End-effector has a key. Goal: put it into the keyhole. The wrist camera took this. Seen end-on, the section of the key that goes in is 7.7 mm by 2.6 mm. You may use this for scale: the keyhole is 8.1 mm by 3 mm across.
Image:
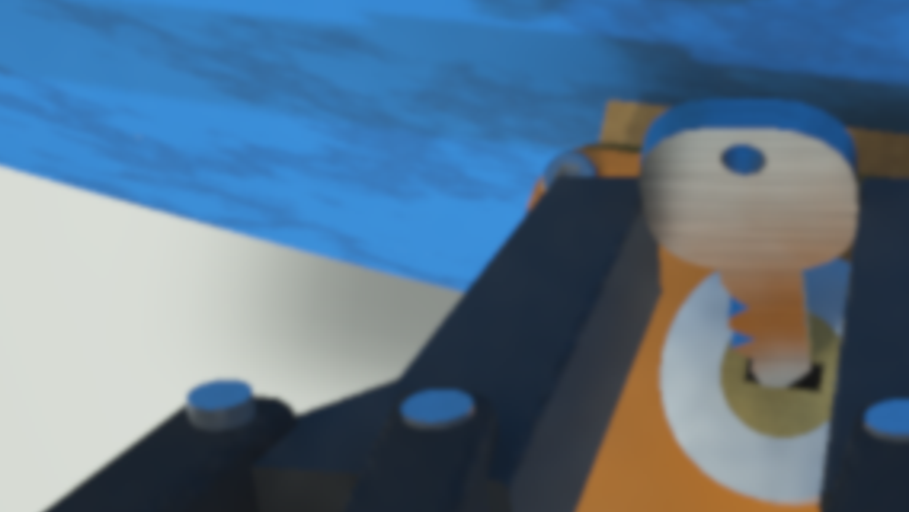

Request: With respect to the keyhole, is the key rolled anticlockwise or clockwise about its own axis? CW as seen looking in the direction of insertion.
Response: Anticlockwise
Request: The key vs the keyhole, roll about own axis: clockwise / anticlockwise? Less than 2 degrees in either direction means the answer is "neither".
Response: Anticlockwise
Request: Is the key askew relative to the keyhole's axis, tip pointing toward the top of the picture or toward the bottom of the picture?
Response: Down
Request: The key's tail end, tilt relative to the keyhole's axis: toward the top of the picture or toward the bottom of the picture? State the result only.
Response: Up
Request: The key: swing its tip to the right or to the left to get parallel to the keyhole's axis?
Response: Right
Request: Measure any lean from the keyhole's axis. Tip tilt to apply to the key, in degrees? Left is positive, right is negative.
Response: -6.2°
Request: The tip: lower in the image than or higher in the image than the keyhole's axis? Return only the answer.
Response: Lower
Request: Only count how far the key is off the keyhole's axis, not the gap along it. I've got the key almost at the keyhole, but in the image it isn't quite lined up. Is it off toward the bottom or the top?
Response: bottom
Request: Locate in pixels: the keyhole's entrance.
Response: x=784, y=372
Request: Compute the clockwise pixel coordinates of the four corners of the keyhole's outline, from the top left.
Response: x=748, y=352, x=825, y=364, x=820, y=392, x=743, y=381
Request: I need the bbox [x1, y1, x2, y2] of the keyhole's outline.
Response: [743, 352, 825, 392]
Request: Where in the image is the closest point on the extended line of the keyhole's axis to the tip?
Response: x=779, y=369
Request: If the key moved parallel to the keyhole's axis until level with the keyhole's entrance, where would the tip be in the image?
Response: x=780, y=379
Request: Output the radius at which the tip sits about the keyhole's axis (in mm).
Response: 0.8
